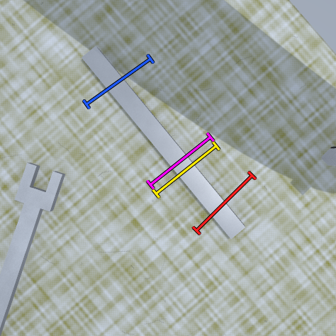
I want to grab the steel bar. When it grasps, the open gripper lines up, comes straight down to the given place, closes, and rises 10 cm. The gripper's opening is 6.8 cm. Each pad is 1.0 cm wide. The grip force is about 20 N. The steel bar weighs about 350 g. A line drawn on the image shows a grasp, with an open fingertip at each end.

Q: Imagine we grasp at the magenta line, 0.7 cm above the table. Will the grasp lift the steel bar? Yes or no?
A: Yes
